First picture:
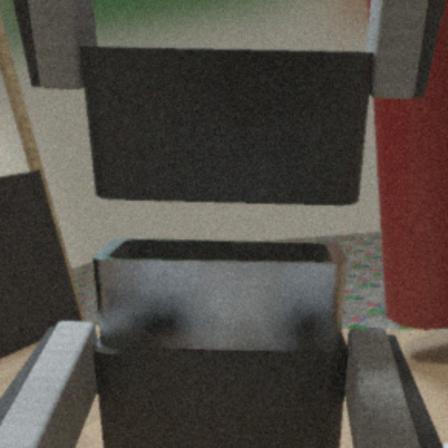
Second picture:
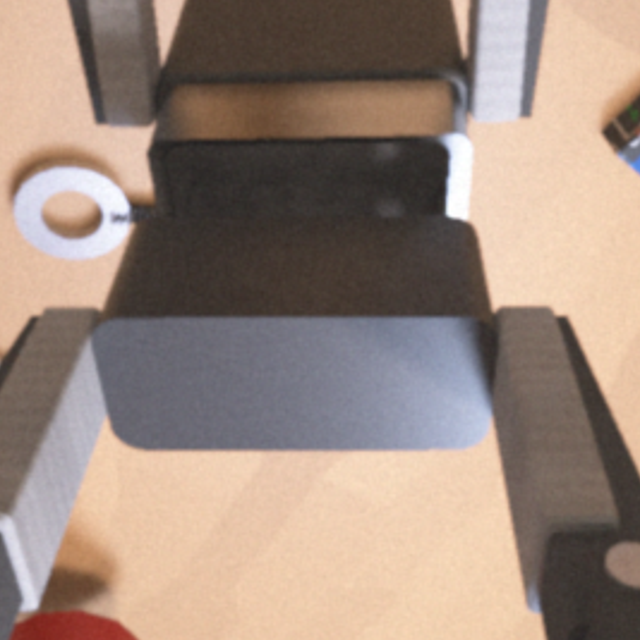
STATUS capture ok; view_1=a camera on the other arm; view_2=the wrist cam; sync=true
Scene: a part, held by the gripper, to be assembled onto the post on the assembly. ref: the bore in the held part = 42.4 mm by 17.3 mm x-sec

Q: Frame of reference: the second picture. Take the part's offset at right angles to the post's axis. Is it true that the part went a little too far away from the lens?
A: Yes

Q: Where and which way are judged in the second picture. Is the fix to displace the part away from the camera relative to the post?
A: No

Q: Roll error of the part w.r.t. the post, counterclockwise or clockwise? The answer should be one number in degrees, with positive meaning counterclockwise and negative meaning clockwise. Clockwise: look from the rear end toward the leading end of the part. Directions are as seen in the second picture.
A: 0

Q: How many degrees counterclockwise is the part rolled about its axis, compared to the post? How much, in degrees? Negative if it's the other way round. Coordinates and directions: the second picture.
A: 0

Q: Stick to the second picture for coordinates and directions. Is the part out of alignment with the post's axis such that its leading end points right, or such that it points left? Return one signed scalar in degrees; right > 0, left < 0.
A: +1

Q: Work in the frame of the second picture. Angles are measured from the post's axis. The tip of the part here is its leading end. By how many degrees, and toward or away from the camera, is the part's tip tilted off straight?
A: 5 degrees, away from the camera.

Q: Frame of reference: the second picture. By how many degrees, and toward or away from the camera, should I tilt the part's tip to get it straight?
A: 5 degrees, toward the camera.
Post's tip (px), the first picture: x=222, y=250
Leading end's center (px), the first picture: x=229, y=190
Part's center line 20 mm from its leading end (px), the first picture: x=229, y=65
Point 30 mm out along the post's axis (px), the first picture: x=221, y=54
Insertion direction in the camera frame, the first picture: [-0.01, 0.91, 0.41]
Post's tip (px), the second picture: x=310, y=194
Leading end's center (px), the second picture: x=305, y=280
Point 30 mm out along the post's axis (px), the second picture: x=302, y=342
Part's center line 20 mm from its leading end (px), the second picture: x=297, y=375
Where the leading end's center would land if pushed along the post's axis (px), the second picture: x=307, y=241
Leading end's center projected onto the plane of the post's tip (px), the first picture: x=229, y=241
